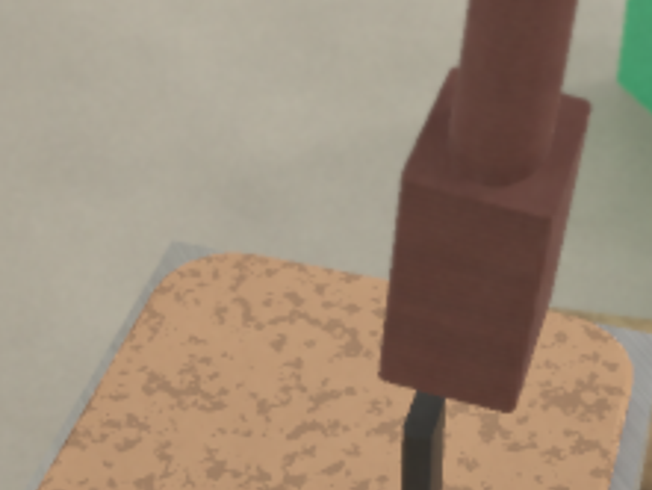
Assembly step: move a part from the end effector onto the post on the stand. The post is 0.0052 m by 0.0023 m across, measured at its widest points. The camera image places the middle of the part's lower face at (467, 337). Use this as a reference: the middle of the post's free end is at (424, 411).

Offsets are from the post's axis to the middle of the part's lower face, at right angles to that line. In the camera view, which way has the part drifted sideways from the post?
To the right
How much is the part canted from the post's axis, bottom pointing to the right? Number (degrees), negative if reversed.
-4
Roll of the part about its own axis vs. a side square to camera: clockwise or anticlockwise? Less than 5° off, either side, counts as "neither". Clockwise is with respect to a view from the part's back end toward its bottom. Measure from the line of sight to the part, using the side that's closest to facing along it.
Clockwise
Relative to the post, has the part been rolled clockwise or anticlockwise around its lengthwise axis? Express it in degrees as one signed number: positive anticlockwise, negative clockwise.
-1
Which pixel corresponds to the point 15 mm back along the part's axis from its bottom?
(494, 173)
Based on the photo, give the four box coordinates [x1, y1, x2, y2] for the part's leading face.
[374, 263, 552, 418]
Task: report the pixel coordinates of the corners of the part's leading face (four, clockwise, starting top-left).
(425, 263), (552, 296), (513, 418), (374, 382)
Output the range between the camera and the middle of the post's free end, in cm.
11.7 cm
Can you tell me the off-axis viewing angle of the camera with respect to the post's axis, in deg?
43°
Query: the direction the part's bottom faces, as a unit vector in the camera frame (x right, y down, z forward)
[-0.19, 0.71, 0.68]
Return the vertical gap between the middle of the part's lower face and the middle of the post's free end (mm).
7.1 mm
